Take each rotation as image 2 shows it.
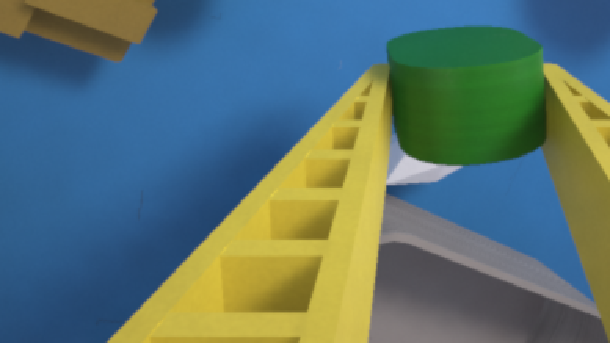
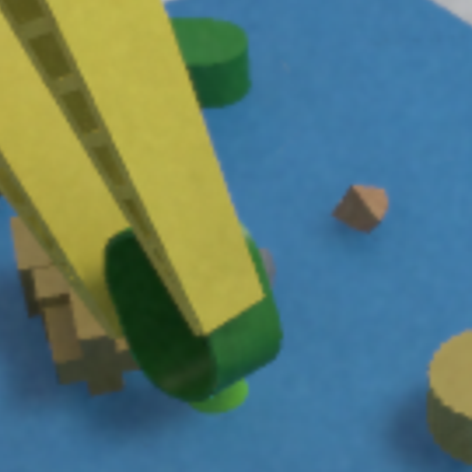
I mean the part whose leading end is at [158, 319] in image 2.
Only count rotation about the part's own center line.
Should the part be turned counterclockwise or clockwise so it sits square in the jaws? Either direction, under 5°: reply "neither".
counterclockwise

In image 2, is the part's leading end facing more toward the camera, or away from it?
toward

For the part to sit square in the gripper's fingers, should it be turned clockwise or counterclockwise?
counterclockwise
